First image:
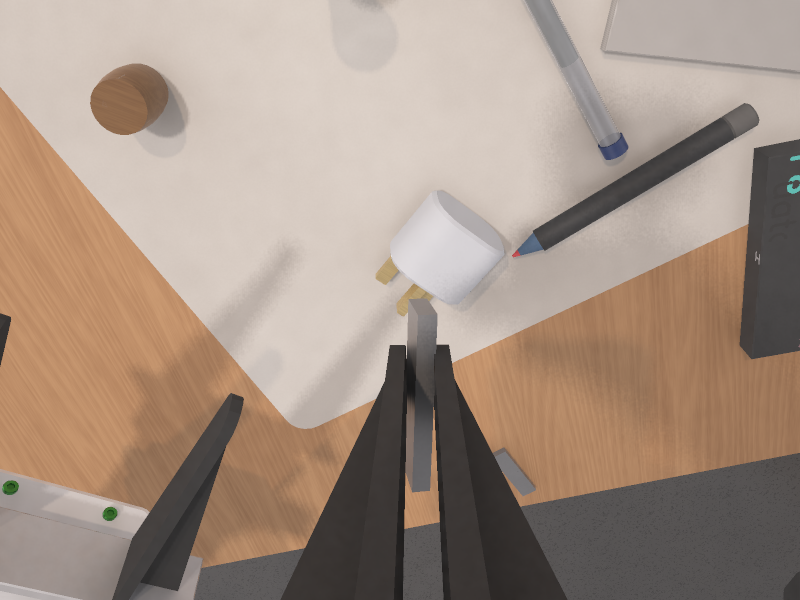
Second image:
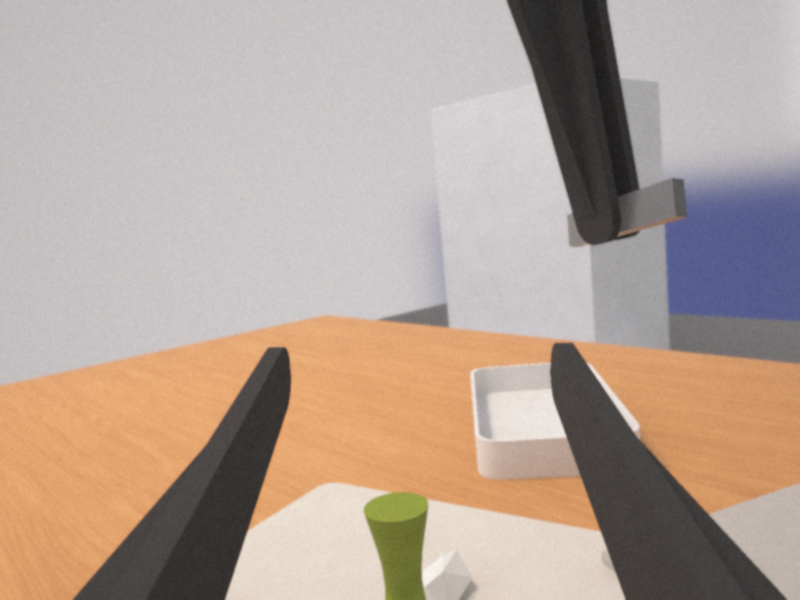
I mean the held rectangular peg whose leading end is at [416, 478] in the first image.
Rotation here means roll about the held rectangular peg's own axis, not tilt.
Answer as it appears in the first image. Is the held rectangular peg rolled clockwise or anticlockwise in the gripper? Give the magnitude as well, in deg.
Anticlockwise, 12°
